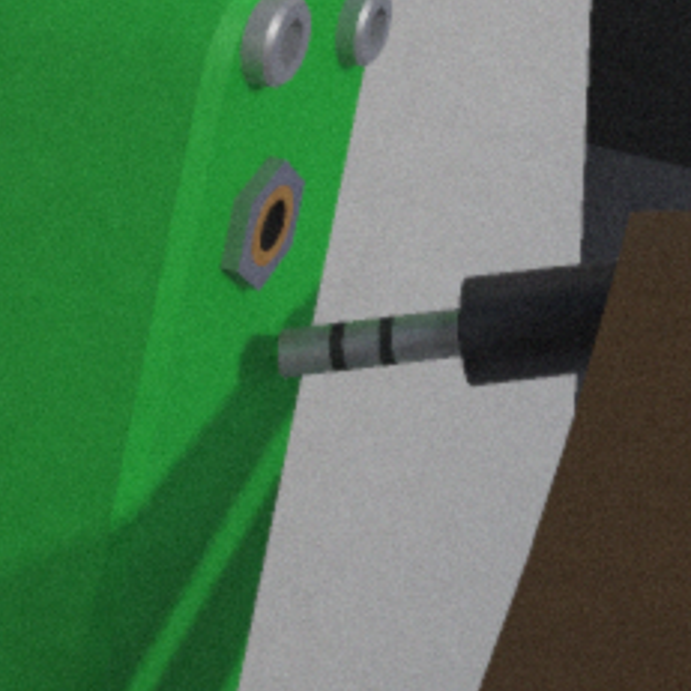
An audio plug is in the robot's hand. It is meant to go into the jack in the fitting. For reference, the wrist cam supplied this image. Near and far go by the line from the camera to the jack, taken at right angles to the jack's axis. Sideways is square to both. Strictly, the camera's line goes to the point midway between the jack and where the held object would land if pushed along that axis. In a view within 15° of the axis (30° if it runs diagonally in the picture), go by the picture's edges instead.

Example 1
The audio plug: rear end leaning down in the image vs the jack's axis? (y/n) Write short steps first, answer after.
Tip at (277, 354)
20 mm back along its center line: (550, 321)
If it were straight, that would be at (537, 414)
The difference has a component of 93.3 px up in the image
At about 14.34 px/mm, that's 93.3 / 14.34 = 6.5 mm
Its rear end leans asin(6.5 / 20) = 19° that way, so its tip points down in the image
Answer: no

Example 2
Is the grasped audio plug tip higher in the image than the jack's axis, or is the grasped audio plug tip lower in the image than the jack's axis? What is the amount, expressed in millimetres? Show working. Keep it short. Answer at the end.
Tip at (277, 354), jack at (272, 225)
Gap along the axis ≈ 1.5 mm
Pushed straight in, it lands at (259, 349)
Its miss has a component of 124.8 px down in the image
Scale that way ≈ 14.49 px/mm
Offset = 124.8 / 14.49 = 8.6 mm
Answer: 8.6 mm lower

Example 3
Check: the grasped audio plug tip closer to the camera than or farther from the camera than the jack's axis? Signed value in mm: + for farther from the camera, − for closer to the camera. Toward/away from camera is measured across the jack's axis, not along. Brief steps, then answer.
Tip at (277, 354), jack at (272, 225)
Gap along the axis ≈ 1.5 mm
Pushed straight in, it lands at (259, 349)
Its miss has a component of 27.2 px farther from the camera
Scale that way ≈ 5.23 px/mm
Offset = 27.2 / 5.23 = 5.2 mm
Answer: 5.2

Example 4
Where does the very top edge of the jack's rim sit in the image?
(281, 199)

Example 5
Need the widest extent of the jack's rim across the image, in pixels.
55

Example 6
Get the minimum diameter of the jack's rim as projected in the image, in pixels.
21

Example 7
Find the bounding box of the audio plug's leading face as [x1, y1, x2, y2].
[272, 336, 283, 371]
